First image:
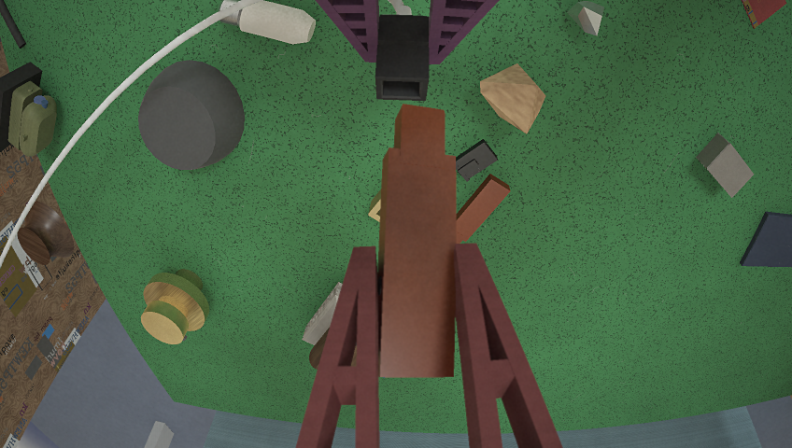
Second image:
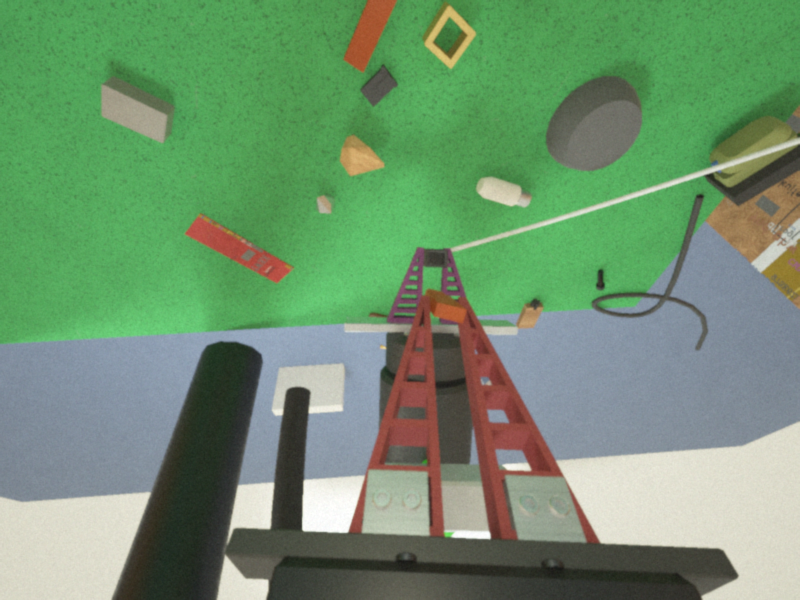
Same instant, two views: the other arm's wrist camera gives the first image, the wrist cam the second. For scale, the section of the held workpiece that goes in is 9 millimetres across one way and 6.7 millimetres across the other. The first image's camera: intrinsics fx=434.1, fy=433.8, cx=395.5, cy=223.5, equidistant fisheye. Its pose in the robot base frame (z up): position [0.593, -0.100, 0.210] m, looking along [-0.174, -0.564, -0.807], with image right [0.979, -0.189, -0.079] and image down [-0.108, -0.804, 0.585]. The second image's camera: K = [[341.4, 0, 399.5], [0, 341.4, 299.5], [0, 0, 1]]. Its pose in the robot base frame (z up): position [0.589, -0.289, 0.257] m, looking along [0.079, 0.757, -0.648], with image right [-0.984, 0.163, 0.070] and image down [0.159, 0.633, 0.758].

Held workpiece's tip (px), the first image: (419, 113)
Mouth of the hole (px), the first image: (401, 90)
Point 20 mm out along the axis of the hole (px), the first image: (399, 156)
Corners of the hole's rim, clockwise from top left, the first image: (382, 81), (421, 83), (419, 98), (383, 96)
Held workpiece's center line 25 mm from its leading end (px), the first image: (417, 229)
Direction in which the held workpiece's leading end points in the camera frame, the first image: [0.03, -0.97, 0.24]
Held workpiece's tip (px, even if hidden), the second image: (433, 295)
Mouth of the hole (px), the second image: (437, 258)
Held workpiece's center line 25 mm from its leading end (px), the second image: (440, 302)
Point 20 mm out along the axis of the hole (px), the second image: (442, 260)
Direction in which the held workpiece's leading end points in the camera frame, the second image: [-0.04, -0.16, 0.99]
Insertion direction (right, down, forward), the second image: [-0.04, -0.16, 0.99]
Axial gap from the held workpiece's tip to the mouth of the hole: 0.019 m
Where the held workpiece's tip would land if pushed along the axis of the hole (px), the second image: (429, 290)
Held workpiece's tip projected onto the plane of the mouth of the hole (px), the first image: (420, 43)

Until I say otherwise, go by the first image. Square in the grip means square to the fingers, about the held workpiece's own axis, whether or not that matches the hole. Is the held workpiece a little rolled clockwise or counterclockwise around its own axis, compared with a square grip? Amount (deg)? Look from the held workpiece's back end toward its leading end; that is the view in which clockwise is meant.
Clockwise, 12°

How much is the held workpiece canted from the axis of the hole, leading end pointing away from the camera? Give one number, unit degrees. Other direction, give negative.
0

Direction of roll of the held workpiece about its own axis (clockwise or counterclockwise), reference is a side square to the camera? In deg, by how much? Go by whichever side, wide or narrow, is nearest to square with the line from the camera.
Clockwise, 15°

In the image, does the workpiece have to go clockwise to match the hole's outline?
No.

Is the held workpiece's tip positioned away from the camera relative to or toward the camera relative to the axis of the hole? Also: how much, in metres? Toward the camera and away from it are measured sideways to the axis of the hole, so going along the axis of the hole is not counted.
Toward, 0.021 m

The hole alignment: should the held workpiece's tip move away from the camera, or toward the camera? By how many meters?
Away, 0.021 m
